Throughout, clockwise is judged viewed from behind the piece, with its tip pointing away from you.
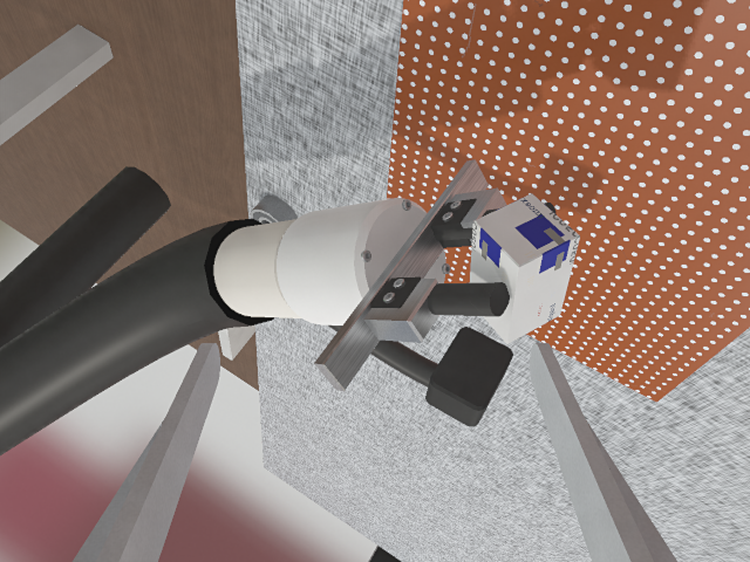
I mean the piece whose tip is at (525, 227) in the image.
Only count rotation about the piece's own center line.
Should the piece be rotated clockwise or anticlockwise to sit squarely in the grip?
clockwise
